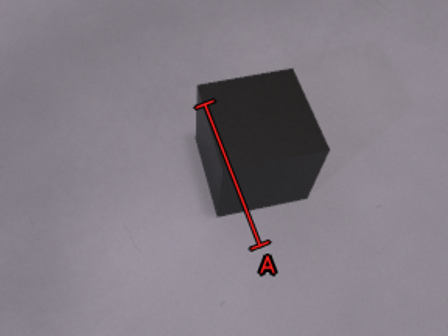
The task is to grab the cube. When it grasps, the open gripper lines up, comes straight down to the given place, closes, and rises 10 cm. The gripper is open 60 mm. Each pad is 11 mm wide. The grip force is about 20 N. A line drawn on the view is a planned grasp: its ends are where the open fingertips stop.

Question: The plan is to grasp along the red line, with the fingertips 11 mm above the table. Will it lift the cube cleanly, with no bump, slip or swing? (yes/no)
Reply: yes
